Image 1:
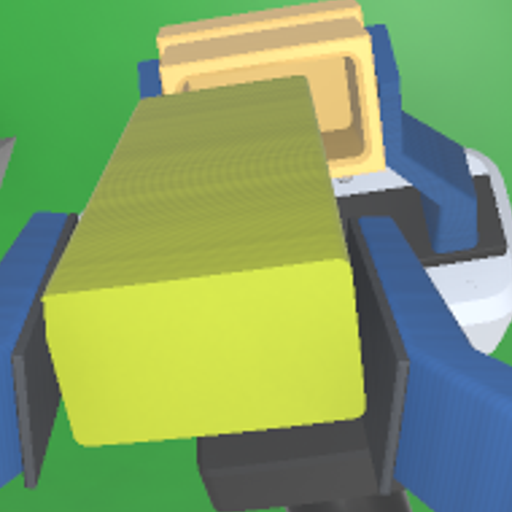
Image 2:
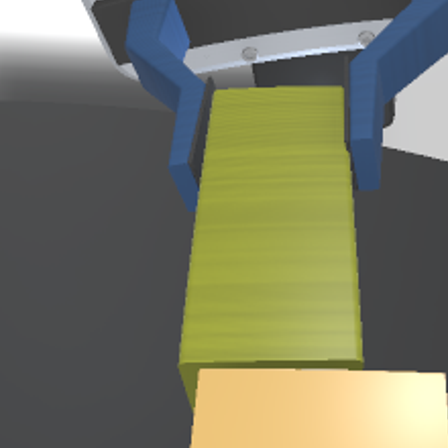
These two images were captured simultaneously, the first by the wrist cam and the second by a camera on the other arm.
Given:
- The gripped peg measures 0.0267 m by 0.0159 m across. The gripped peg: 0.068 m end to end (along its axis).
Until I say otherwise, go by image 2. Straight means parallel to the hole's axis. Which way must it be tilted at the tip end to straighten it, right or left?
left

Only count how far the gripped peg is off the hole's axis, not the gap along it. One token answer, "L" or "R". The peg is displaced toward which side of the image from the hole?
L

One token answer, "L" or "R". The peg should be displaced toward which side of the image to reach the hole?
R

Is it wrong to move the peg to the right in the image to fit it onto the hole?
No
